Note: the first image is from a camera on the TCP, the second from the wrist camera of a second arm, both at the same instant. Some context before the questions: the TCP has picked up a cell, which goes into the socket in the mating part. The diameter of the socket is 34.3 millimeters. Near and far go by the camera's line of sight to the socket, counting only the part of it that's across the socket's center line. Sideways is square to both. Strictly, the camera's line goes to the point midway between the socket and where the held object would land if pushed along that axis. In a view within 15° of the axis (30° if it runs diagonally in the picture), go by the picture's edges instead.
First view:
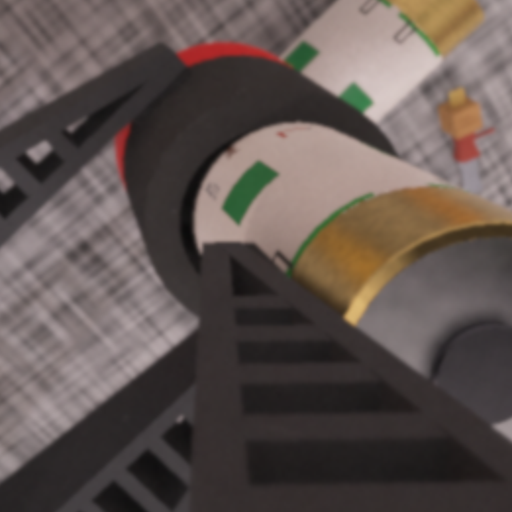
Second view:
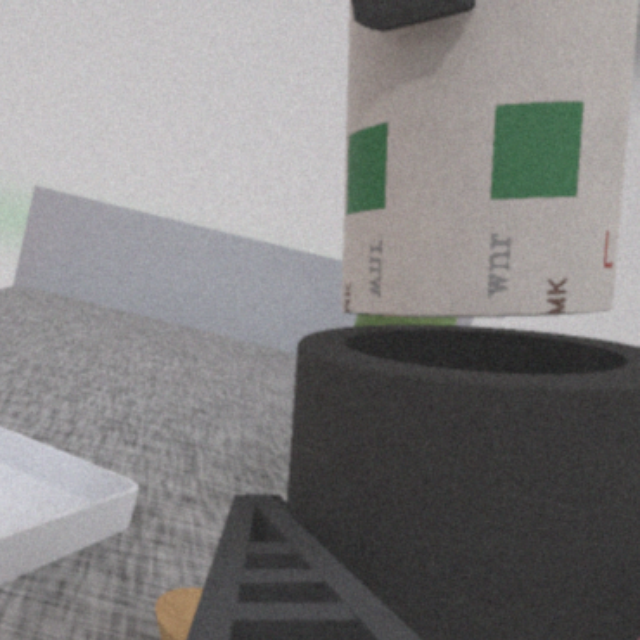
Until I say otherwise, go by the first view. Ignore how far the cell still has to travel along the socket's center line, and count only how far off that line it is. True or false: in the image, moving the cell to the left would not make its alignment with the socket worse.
True

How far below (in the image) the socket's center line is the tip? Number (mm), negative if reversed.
-2.1

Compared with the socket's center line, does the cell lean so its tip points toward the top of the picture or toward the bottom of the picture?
down

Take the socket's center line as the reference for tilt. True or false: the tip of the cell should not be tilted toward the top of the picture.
False

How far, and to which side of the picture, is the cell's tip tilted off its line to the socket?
2° to the left

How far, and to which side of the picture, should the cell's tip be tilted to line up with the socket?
2° to the right
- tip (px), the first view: (289, 216)
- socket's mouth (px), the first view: (275, 218)
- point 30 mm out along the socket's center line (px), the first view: (331, 289)
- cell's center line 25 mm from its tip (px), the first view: (347, 262)
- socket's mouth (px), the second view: (476, 348)
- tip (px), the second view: (467, 311)
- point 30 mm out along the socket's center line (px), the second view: (506, 113)
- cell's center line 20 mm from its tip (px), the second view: (476, 159)
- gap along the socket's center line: 4.8 mm
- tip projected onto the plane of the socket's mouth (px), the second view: (463, 346)
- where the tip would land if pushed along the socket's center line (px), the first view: (281, 207)
